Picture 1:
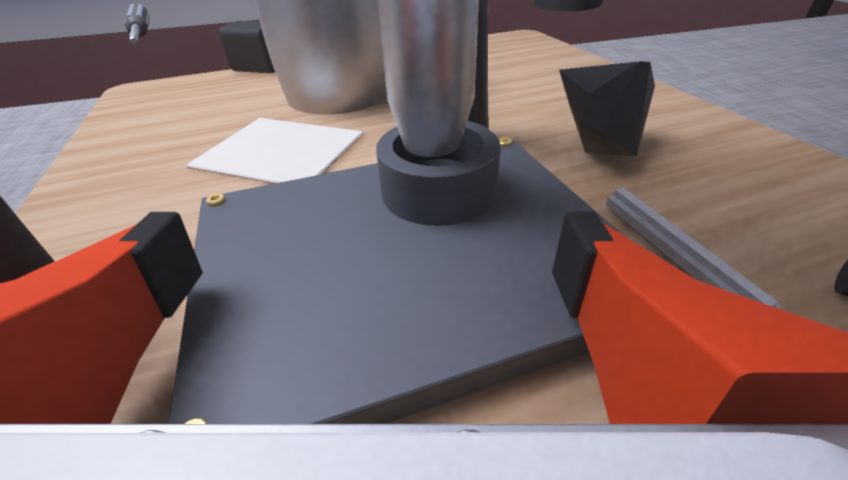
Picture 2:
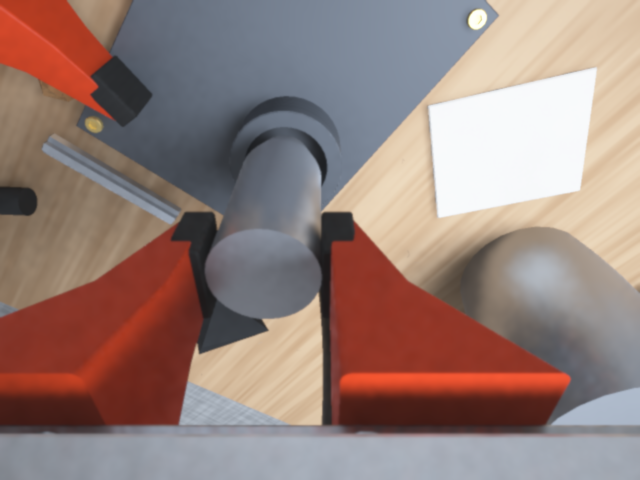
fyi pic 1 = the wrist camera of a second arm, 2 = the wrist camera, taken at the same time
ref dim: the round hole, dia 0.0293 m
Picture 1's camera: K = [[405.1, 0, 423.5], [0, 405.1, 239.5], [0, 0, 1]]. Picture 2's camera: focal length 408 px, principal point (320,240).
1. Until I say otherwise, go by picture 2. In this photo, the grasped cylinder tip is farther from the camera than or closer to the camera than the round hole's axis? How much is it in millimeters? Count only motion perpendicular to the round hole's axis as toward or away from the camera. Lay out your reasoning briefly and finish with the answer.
Picture 2: tip at (284,159), round hole at (286,167)
Picture 1: tip at (432,143), round hole at (437,143)
Let g be the gap along the axis, d the offset away from picture 2's camera, and s the offset to the right in picture 2
s ≈ -1.0 mm
In picture 2 it looks -2.6 mm out along the axis: 0.42 g + 0.91 d + 0.01 s = -2.6
In picture 1 it looks 0.0 mm out along the axis: 0.89 g + 0.32 d + 0.31 s = 0.0
Solving: g = 1.6 mm, d = -3.6 mm
So: 3.6 mm closer
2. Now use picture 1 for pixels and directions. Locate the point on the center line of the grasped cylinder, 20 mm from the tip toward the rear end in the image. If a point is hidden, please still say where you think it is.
(430,77)
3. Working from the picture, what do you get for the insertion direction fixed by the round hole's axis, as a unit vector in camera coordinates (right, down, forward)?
[0.04, 0.76, 0.64]
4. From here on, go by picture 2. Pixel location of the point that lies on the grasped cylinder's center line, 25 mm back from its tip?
(278,193)
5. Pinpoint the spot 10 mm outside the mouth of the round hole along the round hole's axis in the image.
(284,180)
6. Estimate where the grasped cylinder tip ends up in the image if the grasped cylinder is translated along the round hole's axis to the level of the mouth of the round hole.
(284,157)
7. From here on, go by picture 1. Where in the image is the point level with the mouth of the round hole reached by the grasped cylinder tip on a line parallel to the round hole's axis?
(432,148)
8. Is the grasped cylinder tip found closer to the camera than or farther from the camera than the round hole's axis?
closer
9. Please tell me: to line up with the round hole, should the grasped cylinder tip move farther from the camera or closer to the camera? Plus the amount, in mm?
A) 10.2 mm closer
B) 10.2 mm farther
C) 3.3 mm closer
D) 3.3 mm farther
D
